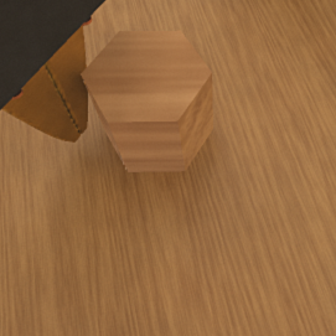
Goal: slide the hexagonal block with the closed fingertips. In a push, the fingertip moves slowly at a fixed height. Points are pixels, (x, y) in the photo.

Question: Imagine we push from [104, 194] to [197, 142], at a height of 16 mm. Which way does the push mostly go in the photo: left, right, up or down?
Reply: right

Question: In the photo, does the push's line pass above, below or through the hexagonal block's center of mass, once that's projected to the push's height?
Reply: Below it

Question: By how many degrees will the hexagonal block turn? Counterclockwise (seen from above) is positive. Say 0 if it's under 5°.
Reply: 27
